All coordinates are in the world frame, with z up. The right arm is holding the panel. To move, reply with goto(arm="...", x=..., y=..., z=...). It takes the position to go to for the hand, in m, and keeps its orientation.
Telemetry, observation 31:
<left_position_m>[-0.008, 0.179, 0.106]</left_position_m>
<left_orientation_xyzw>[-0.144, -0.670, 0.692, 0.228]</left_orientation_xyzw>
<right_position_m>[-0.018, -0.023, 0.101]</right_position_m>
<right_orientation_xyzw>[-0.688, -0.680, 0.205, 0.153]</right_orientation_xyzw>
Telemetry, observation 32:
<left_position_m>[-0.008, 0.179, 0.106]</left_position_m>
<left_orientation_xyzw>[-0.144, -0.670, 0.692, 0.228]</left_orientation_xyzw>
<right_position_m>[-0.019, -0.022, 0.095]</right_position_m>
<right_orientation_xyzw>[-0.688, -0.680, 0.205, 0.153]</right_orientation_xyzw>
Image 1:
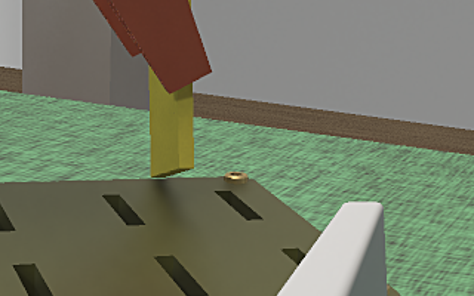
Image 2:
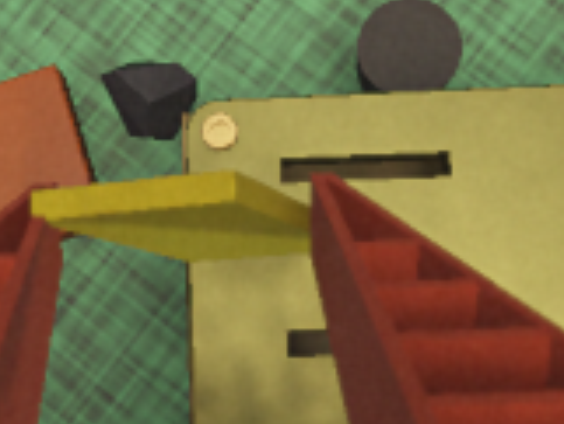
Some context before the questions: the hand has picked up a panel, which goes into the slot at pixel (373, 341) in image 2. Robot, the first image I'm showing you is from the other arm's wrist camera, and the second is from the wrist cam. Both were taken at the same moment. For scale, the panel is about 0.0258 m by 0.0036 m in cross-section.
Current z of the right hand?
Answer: 0.095 m

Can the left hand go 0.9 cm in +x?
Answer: goto(arm="left", x=0.001, y=0.179, z=0.106)

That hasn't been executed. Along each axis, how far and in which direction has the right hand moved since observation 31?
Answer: [-0.001, 0.001, -0.006]
